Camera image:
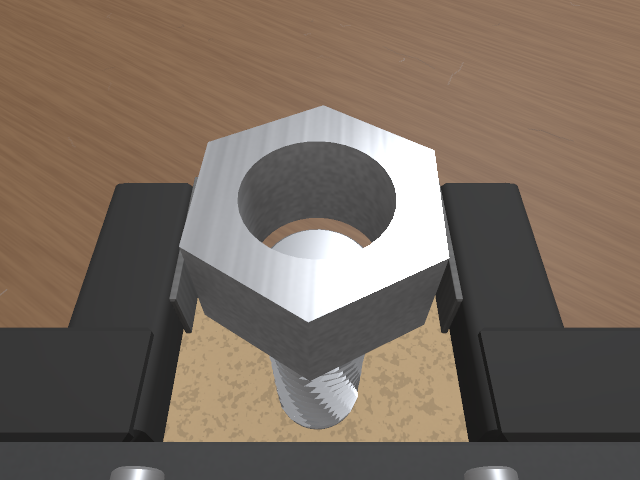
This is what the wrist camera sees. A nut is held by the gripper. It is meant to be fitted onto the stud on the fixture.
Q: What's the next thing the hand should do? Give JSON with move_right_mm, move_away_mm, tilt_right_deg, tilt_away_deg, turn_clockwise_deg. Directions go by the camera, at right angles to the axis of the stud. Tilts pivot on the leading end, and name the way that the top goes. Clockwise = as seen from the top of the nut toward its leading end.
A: {"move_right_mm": 0.0, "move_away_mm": 0.1, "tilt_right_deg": 0, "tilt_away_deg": 0, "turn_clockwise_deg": 0}

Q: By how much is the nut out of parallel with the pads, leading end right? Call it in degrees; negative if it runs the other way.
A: 0

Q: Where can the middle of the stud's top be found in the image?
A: (317, 273)

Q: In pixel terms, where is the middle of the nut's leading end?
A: (317, 267)

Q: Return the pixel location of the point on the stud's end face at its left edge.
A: (260, 274)

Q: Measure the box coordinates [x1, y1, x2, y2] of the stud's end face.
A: [260, 229, 373, 324]

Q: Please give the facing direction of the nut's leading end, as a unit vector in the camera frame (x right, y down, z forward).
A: [-0.01, 0.61, 0.80]

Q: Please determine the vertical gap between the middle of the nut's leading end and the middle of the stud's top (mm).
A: 2

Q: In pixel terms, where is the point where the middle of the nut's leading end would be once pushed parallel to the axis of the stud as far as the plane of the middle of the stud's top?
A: (317, 274)
